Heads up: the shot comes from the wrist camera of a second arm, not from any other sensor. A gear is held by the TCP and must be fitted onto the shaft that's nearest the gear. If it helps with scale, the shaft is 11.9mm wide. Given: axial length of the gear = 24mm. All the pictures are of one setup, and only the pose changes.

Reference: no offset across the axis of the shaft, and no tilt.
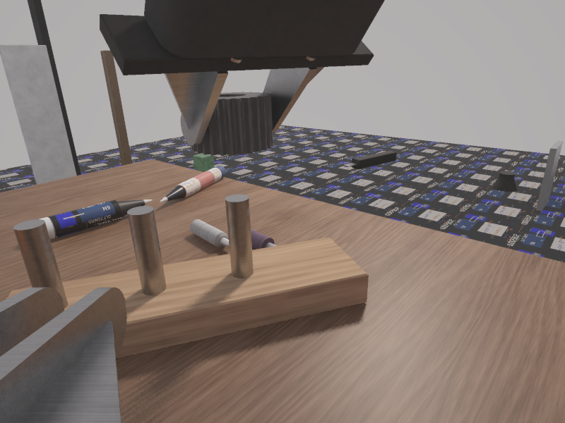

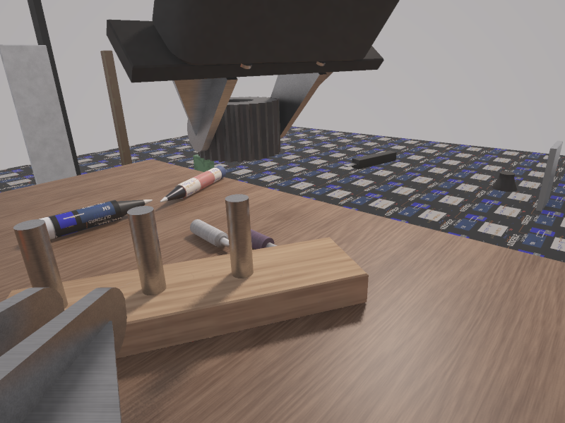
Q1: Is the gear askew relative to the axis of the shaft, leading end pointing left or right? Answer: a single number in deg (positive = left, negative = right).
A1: 0

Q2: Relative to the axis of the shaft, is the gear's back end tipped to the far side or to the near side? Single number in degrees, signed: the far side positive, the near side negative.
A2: 0

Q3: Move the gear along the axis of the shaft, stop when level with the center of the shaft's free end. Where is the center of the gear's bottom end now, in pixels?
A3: (243, 200)

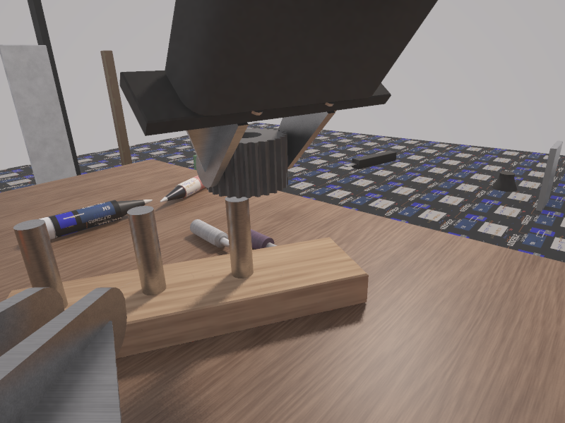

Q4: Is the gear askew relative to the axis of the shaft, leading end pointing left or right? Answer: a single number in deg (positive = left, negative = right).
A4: 0

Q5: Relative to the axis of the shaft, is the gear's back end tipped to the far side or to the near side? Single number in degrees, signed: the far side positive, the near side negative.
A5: 0

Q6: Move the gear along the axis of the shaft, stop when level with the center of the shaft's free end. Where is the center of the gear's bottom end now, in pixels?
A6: (248, 203)

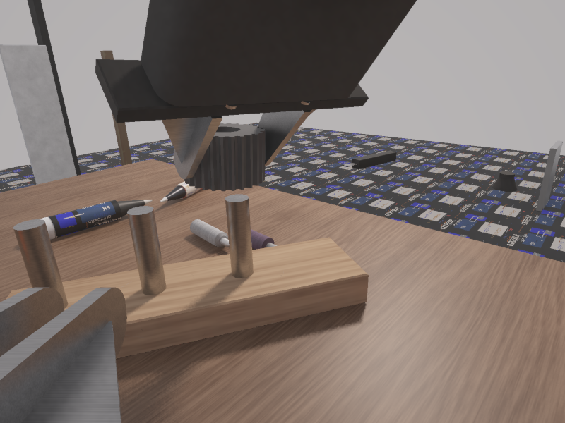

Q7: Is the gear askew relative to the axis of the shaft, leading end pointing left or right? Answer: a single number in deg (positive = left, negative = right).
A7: 3

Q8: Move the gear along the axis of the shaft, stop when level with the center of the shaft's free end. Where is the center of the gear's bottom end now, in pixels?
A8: (226, 201)

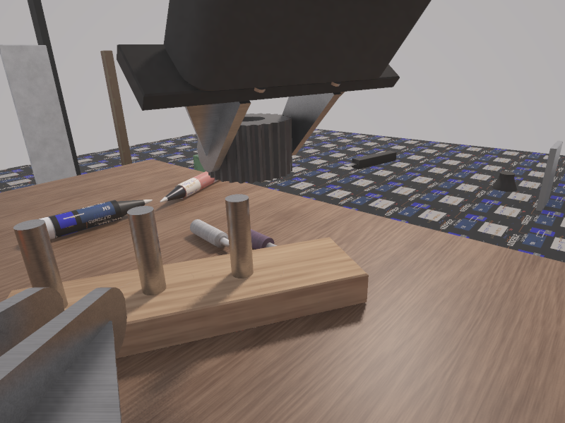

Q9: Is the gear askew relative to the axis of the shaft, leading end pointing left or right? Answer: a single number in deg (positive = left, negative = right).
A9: 0

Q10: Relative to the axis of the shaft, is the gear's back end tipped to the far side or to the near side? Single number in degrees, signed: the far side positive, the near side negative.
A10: 0

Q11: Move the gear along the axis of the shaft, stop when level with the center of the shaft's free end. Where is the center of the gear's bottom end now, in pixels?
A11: (252, 205)

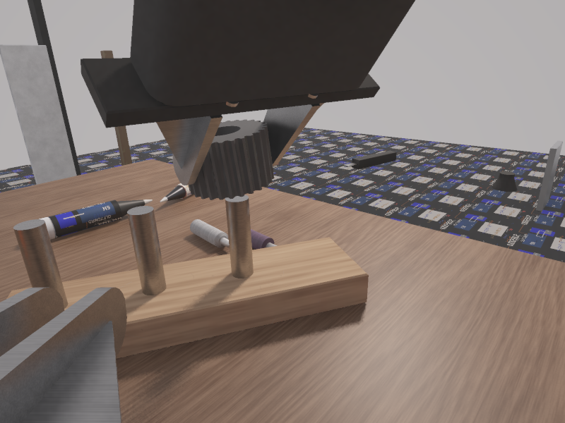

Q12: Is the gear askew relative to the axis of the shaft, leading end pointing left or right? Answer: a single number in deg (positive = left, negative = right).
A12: -6

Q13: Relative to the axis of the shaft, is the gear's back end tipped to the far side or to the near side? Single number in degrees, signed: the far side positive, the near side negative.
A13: -4

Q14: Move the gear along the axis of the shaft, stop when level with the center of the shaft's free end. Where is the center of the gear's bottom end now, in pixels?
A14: (234, 209)

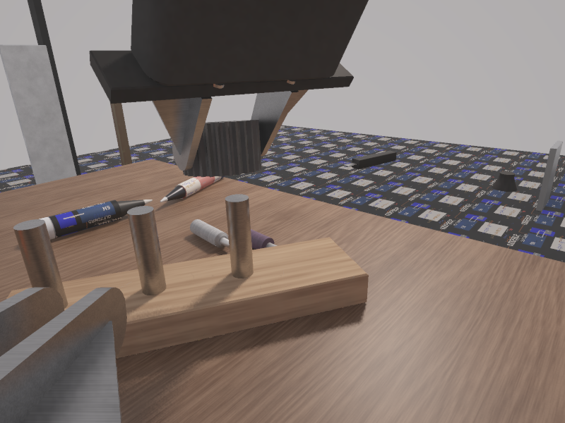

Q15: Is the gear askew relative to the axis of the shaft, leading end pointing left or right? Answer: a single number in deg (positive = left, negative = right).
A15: 0

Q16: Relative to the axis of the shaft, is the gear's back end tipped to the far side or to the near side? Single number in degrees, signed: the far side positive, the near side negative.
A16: 7

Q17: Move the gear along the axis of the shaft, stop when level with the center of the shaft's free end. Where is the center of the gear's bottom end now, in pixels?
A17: (225, 197)

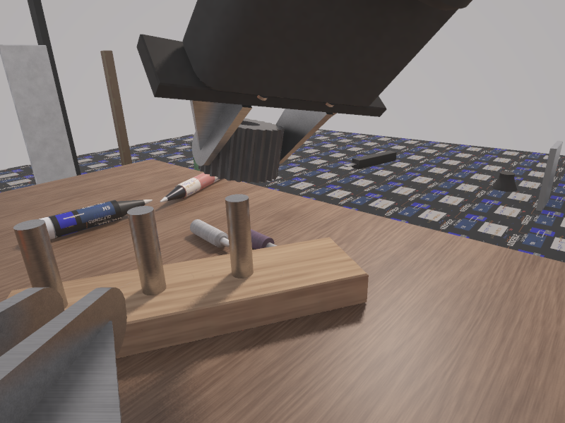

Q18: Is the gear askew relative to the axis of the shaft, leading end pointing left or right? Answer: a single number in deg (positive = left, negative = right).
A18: 10

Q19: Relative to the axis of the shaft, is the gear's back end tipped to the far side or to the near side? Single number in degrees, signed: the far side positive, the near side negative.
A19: 1

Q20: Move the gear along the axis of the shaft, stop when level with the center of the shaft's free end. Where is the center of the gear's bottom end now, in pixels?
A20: (240, 198)
